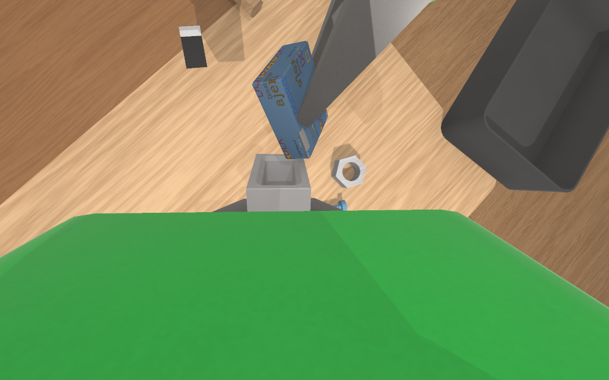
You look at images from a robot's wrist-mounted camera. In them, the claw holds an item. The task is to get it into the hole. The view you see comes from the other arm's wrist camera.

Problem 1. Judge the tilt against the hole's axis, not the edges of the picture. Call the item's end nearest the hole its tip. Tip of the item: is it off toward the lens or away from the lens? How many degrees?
Away from the lens, 22°
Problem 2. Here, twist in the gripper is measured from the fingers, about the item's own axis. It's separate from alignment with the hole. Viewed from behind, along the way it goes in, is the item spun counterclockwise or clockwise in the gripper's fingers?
clockwise
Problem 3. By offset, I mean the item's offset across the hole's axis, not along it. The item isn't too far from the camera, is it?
Yes, it is.
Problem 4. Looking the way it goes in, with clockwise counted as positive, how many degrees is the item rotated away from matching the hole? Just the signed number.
+26
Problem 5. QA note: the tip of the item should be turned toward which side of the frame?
Left
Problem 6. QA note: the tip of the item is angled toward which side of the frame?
Right
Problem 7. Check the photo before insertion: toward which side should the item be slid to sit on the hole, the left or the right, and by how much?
The left, 12.8 mm
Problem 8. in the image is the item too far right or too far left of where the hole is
too far right
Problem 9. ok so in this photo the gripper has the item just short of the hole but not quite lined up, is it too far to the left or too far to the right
too far to the right
